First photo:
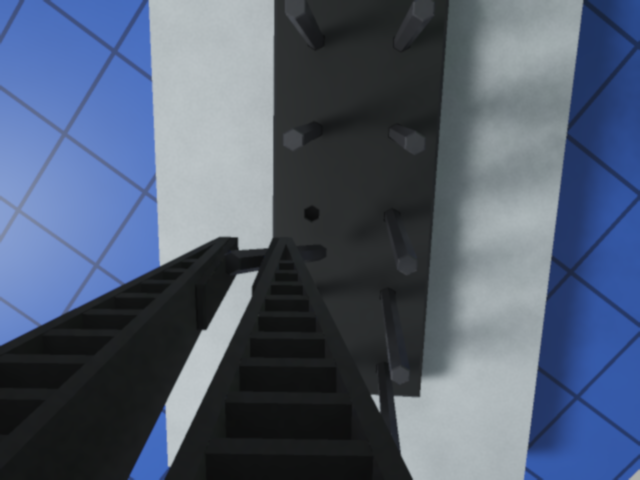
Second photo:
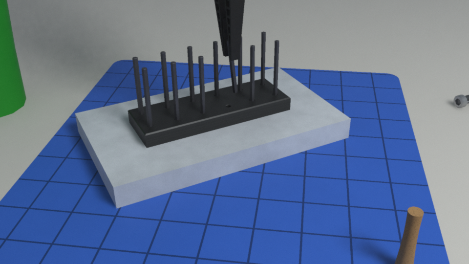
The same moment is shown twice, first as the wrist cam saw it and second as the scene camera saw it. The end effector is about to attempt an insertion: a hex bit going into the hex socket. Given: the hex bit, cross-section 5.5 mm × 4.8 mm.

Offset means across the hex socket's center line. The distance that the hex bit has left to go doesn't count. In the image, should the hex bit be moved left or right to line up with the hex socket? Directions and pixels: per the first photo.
Left

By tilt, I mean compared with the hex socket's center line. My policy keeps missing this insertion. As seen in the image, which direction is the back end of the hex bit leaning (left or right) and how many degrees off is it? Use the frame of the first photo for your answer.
Left, 12.5 degrees

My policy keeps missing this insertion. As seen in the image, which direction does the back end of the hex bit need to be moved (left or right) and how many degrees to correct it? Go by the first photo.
Right, 12.5 degrees

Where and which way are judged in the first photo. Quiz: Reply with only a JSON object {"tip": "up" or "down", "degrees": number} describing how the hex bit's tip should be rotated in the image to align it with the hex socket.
{"tip": "up", "degrees": 11.9}

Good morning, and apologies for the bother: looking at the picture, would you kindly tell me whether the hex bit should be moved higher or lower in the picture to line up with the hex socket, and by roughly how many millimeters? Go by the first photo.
Higher, by 10.8 mm
